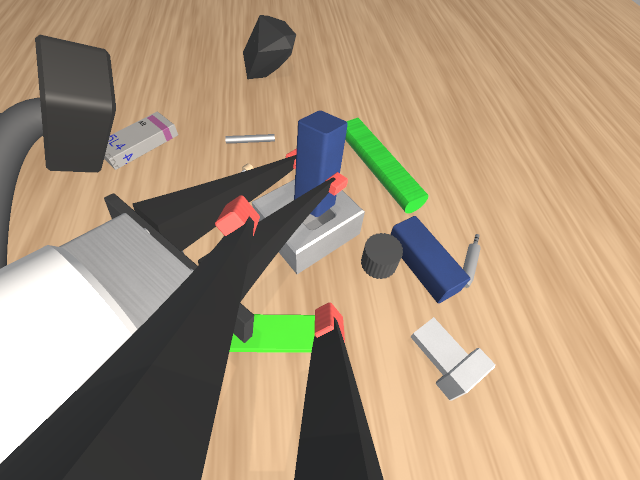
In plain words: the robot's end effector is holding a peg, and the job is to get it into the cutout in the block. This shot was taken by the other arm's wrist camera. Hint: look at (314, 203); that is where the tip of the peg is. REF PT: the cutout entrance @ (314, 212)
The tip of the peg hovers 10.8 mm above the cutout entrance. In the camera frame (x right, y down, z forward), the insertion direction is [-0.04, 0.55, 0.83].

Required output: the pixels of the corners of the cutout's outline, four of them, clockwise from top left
(291, 209), (317, 195), (337, 215), (311, 230)
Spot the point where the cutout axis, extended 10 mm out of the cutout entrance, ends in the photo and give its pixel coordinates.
(314, 204)
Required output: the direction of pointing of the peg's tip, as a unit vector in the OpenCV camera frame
[-0.09, 0.71, 0.70]
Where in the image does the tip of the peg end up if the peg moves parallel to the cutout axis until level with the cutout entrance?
(314, 212)
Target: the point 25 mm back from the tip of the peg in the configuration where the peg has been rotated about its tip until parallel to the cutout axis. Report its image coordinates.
(315, 181)
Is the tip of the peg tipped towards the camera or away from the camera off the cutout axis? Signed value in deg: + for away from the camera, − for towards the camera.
-12
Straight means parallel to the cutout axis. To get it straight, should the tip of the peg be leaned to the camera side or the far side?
Lean it 12° to the far side.
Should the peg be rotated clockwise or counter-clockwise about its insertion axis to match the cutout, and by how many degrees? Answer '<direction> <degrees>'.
clockwise 14
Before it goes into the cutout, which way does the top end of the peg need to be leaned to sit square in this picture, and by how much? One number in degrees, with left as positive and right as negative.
3°
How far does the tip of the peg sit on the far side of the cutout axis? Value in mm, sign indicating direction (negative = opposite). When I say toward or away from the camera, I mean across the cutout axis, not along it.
-0.3
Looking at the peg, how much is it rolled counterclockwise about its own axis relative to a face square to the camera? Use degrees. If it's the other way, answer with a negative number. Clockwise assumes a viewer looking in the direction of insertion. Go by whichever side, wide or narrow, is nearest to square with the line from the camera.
-35
